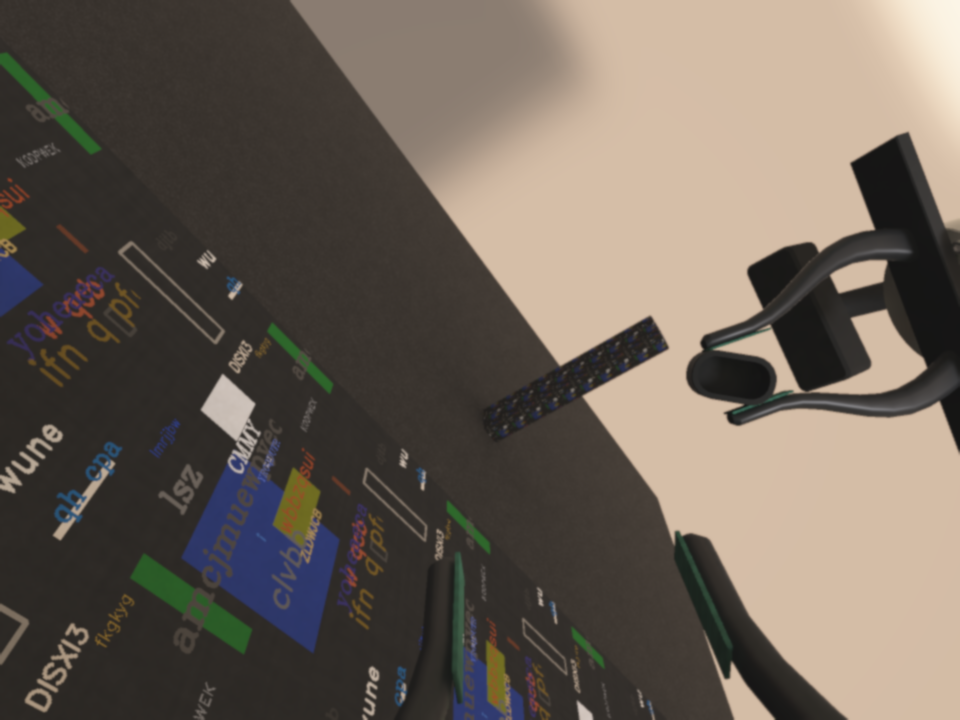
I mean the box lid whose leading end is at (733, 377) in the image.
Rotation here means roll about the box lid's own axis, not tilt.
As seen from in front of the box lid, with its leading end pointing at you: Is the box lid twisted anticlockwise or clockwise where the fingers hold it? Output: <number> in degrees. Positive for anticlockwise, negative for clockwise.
-28.6
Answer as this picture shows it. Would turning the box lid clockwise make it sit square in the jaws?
no
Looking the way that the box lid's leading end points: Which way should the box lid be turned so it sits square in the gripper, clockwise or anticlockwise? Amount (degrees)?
clockwise, 28.6°
